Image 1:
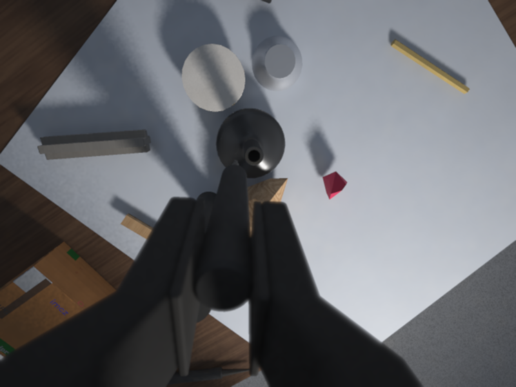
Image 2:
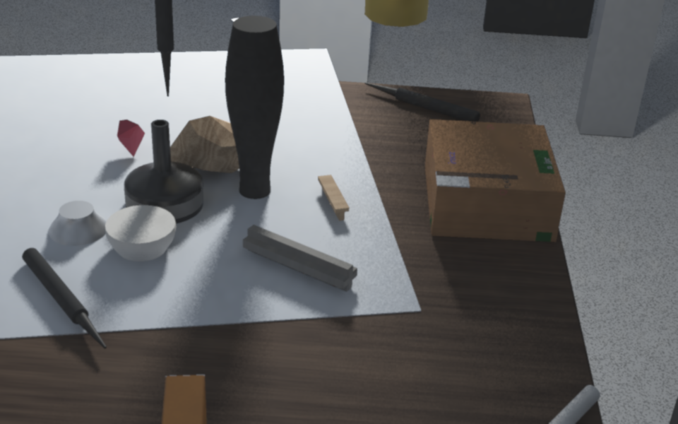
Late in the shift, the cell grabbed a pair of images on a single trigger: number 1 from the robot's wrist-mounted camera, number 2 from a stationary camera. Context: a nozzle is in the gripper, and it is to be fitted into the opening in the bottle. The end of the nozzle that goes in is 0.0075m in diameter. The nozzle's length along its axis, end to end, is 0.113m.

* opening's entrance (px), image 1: (254, 156)
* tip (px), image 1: (235, 161)
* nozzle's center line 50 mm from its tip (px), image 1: (233, 186)
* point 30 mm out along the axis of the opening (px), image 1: (257, 166)
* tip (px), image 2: (168, 96)
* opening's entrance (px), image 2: (159, 123)
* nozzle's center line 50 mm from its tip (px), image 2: (164, 26)
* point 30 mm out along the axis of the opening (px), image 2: (157, 83)
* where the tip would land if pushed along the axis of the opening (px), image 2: (169, 129)
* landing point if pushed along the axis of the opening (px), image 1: (236, 153)

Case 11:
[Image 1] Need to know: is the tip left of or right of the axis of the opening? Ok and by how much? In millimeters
left, 11.6 mm

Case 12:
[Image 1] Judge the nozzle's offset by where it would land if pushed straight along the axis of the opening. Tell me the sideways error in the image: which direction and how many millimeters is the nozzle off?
Left, 11.6 mm

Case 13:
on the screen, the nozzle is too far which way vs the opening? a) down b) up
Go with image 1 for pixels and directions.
b

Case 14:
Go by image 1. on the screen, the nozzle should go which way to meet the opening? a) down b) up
a

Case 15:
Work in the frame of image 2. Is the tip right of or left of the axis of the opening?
right

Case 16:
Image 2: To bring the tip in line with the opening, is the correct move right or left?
left
